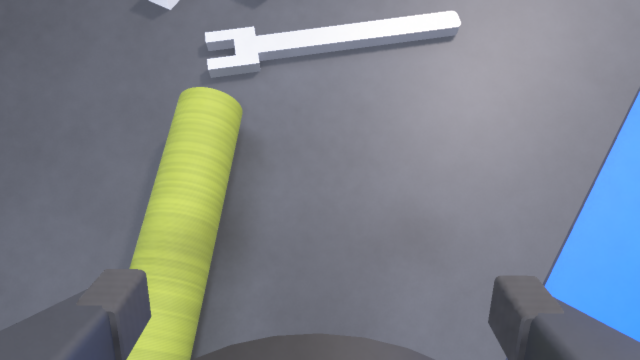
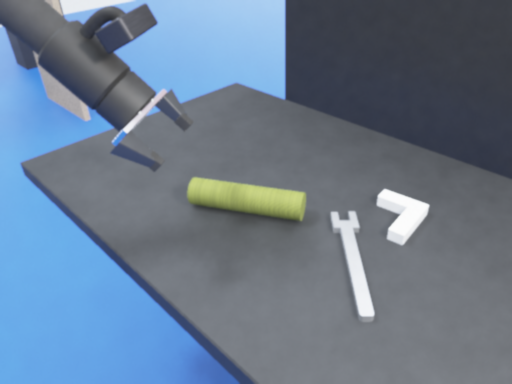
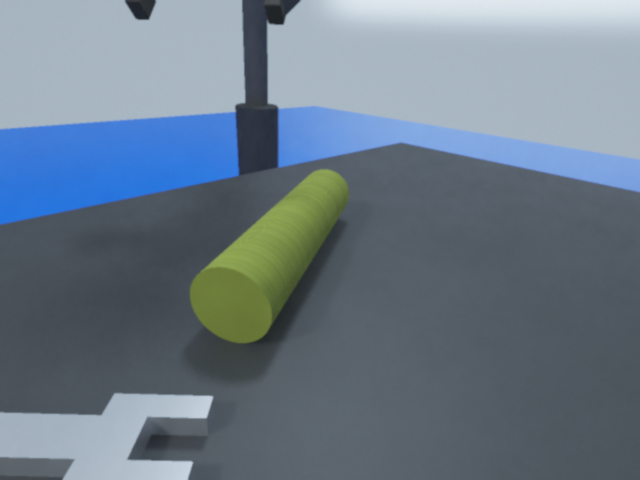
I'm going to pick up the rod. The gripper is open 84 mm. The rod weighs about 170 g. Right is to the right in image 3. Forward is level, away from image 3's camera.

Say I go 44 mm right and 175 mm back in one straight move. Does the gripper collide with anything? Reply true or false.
false
